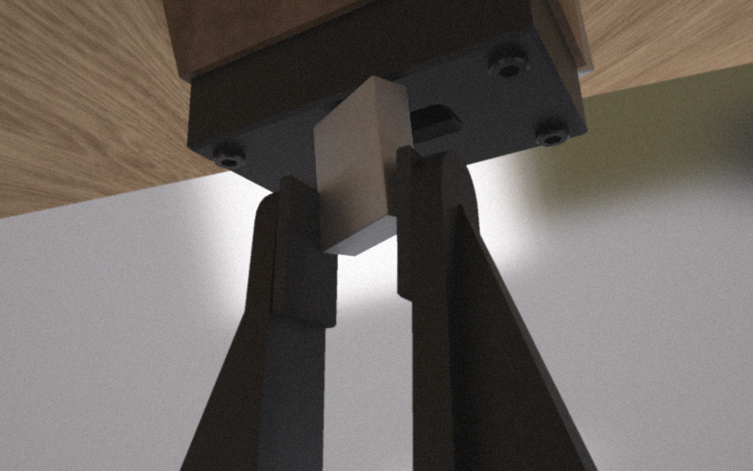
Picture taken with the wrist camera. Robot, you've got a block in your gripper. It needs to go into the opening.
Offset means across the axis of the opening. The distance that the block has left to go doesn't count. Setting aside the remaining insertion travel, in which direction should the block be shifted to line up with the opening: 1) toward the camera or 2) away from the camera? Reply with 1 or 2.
2

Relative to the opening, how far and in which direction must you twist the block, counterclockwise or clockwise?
Twist it 25° clockwise.

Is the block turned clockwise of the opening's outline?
No.

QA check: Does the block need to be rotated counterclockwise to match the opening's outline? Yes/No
No

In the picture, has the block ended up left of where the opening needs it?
Yes

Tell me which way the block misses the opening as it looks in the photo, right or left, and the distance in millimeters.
Left, 7.1 millimeters

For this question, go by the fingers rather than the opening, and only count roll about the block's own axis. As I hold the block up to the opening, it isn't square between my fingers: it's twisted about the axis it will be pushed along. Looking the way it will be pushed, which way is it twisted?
Counterclockwise

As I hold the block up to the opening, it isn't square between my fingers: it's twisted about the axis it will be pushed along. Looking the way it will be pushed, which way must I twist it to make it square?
Clockwise

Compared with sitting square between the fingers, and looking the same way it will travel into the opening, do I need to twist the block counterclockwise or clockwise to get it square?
clockwise

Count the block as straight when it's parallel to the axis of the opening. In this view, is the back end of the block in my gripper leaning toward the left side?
No

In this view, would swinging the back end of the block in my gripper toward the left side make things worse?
No
